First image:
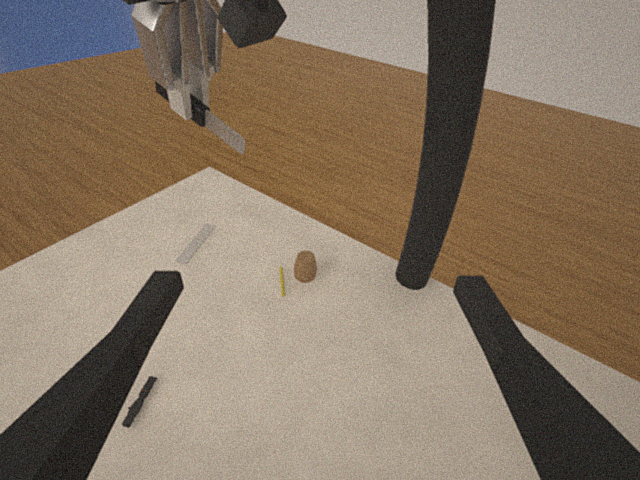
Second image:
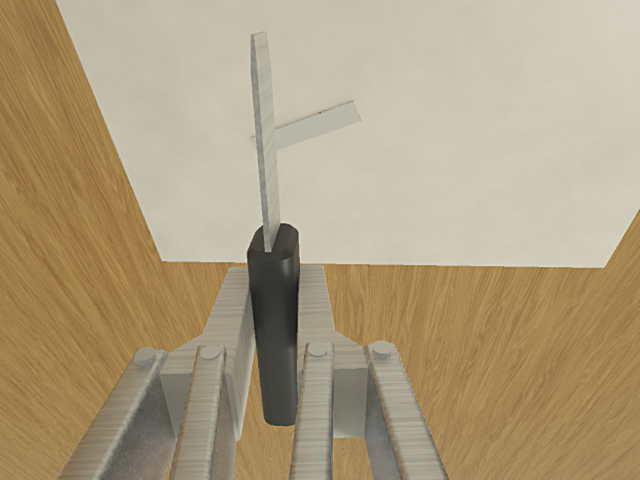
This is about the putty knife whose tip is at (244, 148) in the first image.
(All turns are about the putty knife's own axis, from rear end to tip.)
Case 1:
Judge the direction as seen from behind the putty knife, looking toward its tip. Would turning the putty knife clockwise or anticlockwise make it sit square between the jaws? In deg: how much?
Clockwise, 5°

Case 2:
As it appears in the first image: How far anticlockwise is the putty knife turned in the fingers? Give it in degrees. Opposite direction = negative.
-5

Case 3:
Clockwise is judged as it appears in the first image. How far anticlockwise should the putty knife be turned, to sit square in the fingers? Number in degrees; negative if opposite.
5
